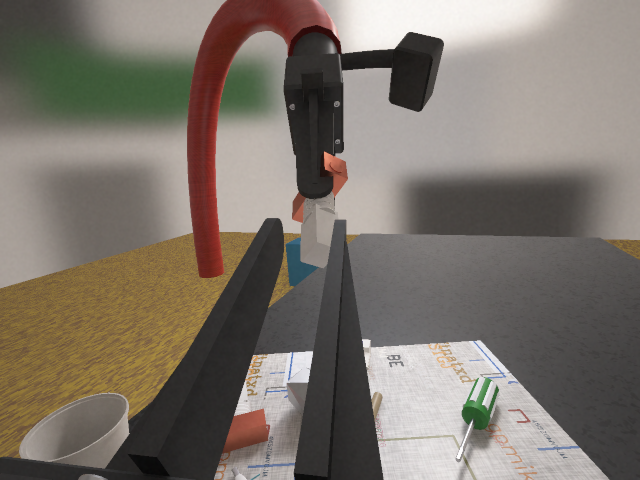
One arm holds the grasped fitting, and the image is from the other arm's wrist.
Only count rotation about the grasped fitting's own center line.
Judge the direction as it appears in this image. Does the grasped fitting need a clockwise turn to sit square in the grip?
No
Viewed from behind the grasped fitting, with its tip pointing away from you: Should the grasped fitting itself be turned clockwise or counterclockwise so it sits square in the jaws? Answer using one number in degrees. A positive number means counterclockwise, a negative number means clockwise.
-32
